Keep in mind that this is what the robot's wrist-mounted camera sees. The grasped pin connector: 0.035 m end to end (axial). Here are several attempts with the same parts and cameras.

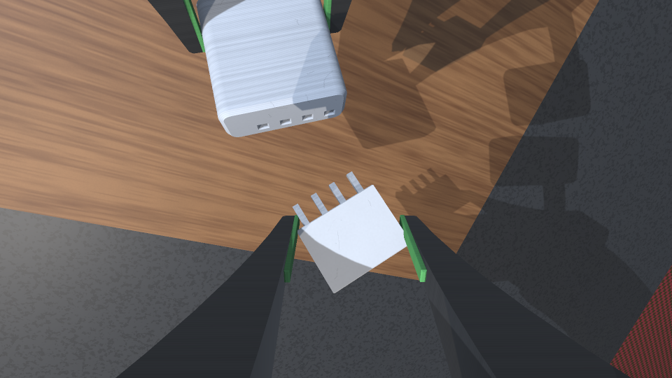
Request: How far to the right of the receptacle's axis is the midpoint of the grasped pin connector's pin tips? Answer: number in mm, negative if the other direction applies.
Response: 2.9

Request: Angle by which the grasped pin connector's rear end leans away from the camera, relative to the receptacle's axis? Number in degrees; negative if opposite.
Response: 1
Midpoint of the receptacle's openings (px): (296, 119)
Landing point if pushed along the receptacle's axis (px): (308, 133)
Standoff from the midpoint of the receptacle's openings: 23.5 mm

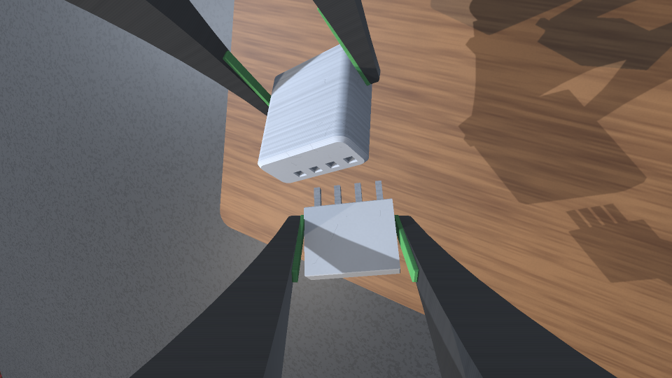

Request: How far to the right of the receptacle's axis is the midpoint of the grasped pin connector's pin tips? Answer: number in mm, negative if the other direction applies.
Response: 9.7

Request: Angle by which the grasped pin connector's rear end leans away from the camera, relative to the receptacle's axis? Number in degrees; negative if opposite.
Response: 2
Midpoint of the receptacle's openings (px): (323, 167)
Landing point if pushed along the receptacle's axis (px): (348, 176)
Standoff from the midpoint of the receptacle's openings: 4.0 mm

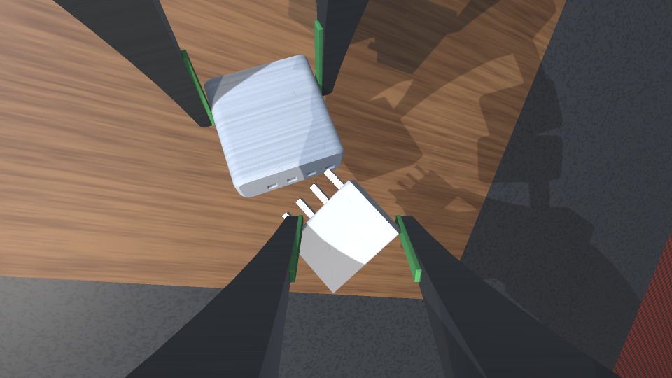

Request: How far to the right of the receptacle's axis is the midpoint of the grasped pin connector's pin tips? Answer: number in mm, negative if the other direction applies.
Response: -0.6

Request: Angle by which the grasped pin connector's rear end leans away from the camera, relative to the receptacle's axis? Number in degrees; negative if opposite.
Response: 3
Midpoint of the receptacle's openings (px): (301, 176)
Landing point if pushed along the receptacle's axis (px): (299, 174)
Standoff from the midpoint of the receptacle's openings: 8.0 mm
